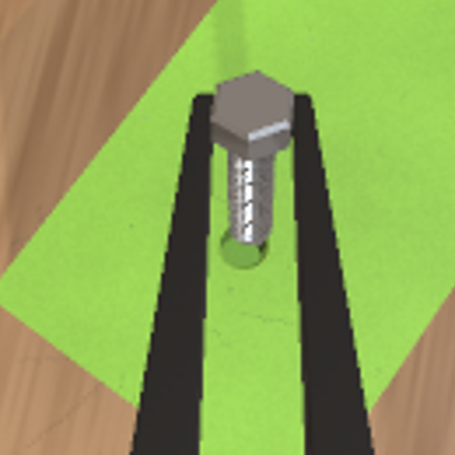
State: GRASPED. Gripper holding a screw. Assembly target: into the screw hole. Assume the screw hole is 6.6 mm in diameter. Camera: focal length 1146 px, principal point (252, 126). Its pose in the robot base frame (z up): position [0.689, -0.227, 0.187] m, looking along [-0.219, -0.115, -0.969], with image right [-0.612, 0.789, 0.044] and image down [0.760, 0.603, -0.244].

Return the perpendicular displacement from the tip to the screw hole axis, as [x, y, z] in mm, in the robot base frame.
[0.7, -0.1, 0.0]
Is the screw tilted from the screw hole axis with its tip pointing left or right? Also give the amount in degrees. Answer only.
right, 2°
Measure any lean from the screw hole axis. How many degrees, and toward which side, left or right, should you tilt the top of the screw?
2 degrees, right
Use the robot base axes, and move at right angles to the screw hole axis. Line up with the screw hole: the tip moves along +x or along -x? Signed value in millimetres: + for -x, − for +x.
-0.7
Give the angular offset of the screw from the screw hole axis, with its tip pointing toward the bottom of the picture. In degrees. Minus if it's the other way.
24
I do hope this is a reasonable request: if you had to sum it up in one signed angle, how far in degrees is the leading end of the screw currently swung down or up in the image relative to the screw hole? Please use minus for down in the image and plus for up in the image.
-24°
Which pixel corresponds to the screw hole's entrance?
(243, 243)
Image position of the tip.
(250, 227)
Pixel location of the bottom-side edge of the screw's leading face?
(250, 246)
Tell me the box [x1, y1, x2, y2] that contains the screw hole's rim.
[220, 220, 265, 265]
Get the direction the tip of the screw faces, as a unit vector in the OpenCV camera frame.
[-0.01, 0.61, 0.79]
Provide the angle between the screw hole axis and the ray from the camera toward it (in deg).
9°
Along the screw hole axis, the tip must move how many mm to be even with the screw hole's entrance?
Hard to tell when looking along the axis: roughly 3 to 20 mm. A look from the side would help.
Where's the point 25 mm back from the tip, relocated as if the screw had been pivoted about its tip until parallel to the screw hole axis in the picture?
(259, 192)
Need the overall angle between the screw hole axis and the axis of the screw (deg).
24°
